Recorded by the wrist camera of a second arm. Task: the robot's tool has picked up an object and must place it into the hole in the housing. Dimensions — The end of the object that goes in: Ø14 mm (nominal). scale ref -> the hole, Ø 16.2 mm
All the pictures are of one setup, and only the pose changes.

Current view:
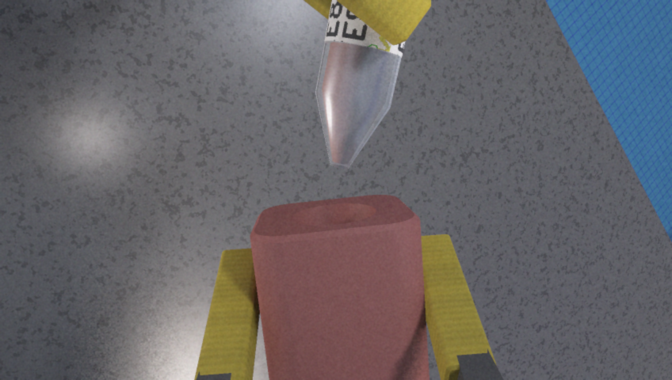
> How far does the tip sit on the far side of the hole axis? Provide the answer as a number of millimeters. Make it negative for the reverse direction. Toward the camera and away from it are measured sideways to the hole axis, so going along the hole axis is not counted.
1.8
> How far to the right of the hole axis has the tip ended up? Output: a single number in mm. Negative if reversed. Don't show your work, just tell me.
1.9
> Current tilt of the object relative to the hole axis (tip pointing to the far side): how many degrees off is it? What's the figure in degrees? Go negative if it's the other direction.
2.2
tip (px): (339, 166)
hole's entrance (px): (333, 213)
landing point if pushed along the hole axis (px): (343, 210)

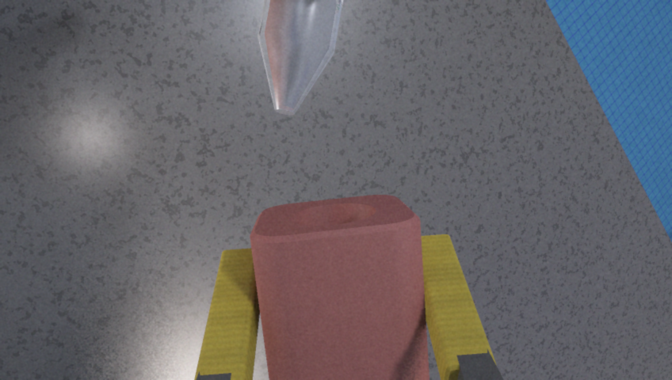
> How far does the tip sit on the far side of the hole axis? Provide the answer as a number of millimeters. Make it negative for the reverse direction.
0.0
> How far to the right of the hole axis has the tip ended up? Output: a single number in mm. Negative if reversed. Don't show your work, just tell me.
-7.0
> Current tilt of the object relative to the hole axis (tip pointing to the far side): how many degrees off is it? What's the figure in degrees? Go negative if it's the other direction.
-14.2
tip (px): (284, 112)
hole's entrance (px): (333, 213)
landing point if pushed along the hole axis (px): (296, 217)

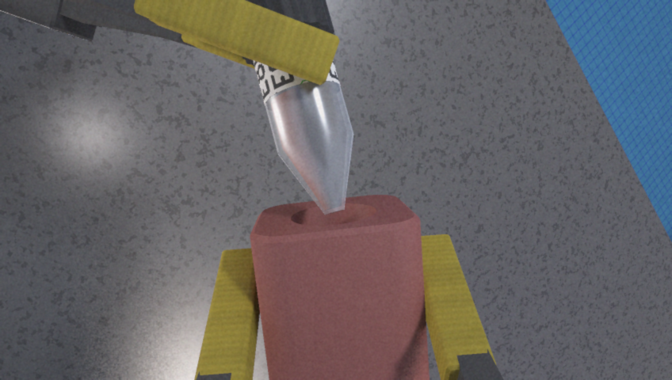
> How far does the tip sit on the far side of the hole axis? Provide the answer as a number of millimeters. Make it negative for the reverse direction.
-5.5
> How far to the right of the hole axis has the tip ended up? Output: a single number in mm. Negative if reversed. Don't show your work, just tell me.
0.2
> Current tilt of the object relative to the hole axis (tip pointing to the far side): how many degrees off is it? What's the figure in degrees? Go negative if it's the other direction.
-16.4
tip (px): (334, 212)
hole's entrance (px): (333, 213)
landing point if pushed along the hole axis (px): (335, 220)

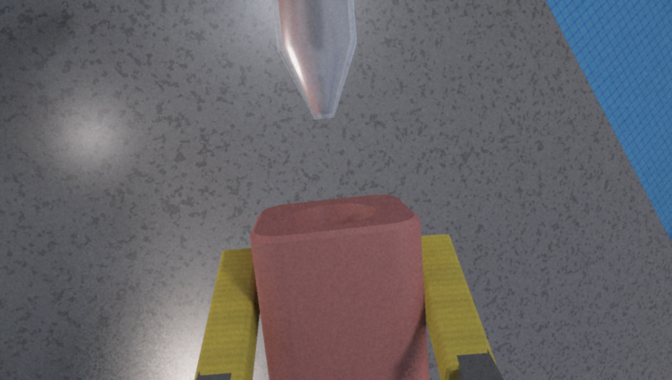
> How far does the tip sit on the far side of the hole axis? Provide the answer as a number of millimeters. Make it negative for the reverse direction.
0.0
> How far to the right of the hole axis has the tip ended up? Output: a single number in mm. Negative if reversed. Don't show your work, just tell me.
0.0
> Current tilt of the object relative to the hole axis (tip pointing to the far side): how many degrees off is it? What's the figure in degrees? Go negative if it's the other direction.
0.0
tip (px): (324, 118)
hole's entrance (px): (333, 213)
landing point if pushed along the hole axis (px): (333, 213)

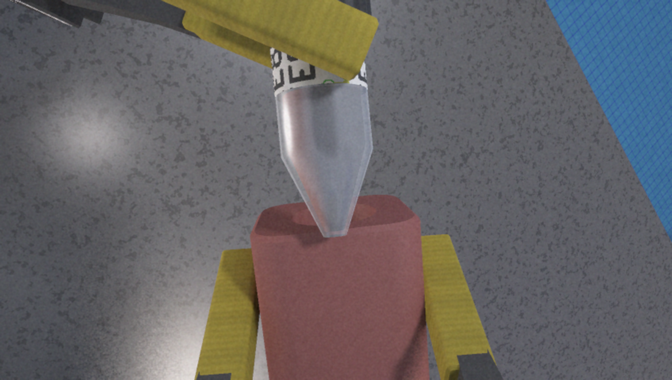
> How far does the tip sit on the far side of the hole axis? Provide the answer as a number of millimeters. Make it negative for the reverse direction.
-16.2
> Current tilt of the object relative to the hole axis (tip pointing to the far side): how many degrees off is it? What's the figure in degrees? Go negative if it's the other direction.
-10.5
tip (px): (335, 235)
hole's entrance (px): (333, 213)
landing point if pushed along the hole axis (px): (335, 238)

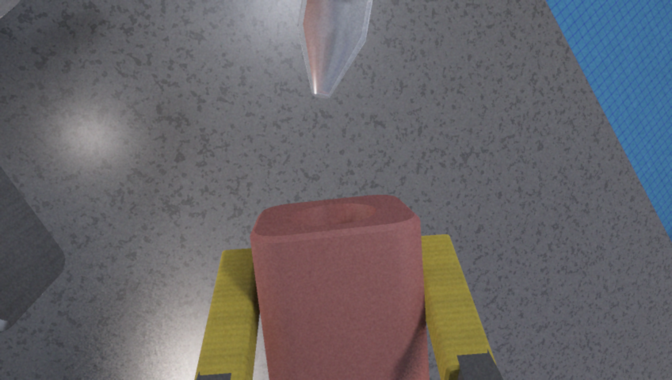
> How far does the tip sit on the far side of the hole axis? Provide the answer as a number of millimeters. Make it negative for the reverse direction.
9.2
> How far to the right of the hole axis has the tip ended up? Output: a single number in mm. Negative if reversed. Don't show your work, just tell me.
-0.2
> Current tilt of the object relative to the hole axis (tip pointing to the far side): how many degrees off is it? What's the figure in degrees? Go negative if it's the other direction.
-10.3
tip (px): (320, 96)
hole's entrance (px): (333, 213)
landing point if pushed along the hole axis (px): (331, 203)

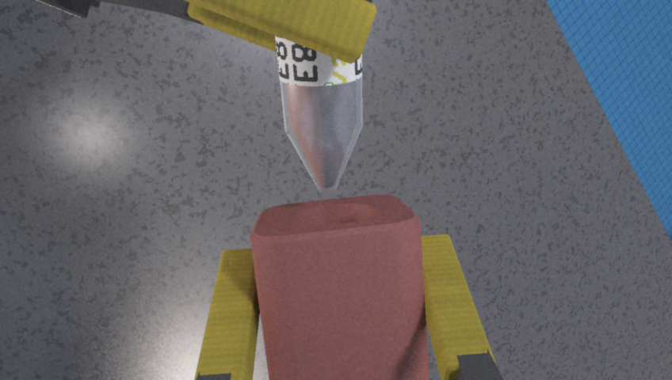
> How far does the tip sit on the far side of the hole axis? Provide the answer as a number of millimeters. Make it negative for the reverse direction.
2.6
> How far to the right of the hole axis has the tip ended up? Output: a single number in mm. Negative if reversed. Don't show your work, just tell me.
-0.7
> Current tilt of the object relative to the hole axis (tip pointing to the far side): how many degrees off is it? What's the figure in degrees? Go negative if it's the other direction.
16.9
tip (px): (327, 188)
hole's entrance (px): (333, 213)
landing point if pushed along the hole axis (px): (329, 210)

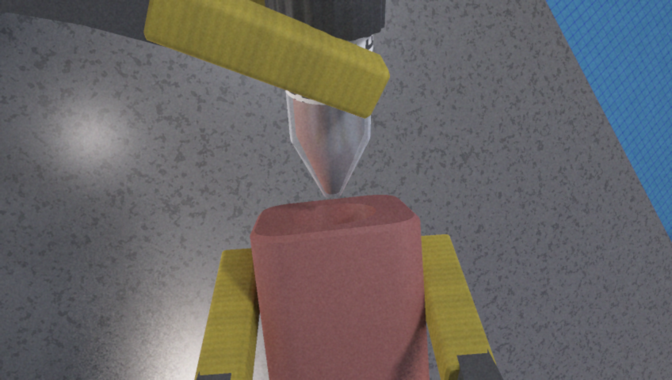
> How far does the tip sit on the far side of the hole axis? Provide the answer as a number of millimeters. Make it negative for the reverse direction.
1.8
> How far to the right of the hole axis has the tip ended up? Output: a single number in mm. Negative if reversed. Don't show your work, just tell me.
0.2
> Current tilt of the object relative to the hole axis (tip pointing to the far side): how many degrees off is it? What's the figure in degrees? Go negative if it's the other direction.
25.1
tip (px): (332, 193)
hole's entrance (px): (333, 213)
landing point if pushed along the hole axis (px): (334, 211)
